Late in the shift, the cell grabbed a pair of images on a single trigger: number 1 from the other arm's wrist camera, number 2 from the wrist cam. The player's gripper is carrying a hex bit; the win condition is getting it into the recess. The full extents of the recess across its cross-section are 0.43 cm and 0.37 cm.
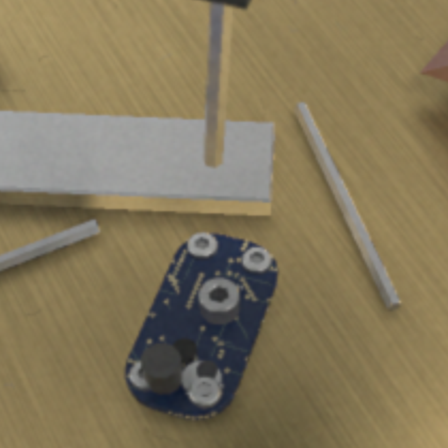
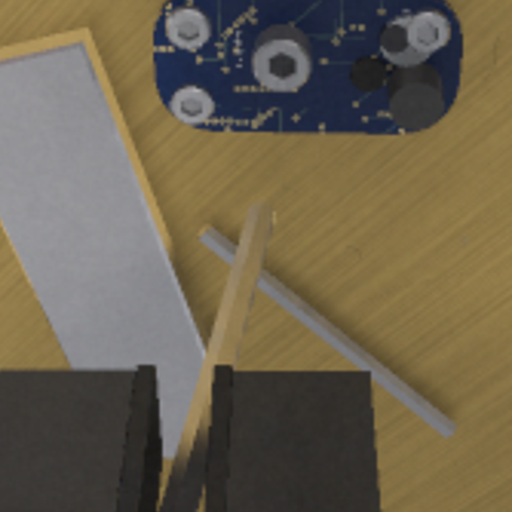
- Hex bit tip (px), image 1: (212, 161)
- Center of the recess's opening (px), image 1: (219, 293)
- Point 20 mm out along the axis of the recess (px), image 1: (214, 229)
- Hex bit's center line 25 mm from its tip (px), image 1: (220, 22)
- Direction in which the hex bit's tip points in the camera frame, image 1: [-0.10, 0.50, 0.86]
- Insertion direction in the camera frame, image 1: [-0.01, 0.43, 0.90]
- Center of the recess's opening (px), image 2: (281, 67)
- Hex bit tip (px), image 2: (262, 212)
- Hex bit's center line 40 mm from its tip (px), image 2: (200, 434)
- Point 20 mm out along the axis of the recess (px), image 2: (276, 141)
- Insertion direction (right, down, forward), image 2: [0.04, -0.59, 0.80]
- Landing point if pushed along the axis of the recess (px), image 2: (273, 67)
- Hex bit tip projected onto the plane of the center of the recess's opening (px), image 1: (220, 289)
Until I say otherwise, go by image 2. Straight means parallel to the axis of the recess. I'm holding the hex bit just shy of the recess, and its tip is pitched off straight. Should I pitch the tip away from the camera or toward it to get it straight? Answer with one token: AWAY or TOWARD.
TOWARD
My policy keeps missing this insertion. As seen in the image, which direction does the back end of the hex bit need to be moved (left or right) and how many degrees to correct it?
Right, 6 degrees
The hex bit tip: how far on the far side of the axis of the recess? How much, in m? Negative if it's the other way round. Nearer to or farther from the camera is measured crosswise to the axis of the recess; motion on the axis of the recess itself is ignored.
0.0001
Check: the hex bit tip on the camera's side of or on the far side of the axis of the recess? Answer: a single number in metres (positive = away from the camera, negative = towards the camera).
0.0001
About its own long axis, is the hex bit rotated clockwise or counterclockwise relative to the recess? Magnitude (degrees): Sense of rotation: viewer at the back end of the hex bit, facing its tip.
Unclear from this view: somewhere between 16 degrees clockwise and 15 degrees counterclockwise. I'd look again from closer, or from another side.
